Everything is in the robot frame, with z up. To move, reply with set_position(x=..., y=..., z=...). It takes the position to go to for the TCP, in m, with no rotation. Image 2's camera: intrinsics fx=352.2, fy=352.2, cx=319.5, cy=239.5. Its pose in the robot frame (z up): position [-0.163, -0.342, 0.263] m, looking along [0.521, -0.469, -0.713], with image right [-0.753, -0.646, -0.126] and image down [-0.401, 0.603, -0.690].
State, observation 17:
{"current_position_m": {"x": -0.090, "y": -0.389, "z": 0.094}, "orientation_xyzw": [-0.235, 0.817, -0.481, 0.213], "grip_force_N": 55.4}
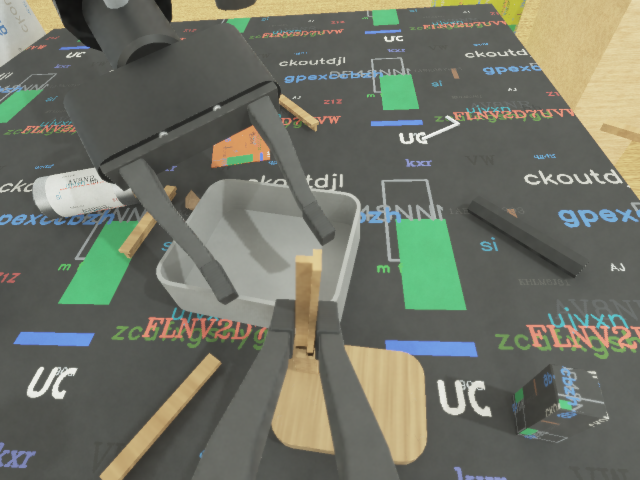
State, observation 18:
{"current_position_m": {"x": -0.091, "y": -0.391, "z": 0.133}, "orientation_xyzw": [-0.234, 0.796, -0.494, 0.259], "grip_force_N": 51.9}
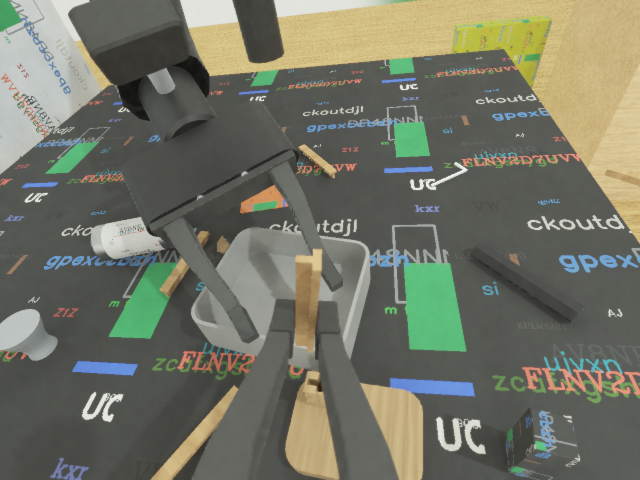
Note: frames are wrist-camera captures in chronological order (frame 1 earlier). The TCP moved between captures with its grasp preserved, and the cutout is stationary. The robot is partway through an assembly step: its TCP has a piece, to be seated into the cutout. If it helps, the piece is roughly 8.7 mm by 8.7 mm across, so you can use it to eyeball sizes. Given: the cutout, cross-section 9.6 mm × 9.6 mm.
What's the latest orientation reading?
[-0.234, 0.796, -0.494, 0.259]
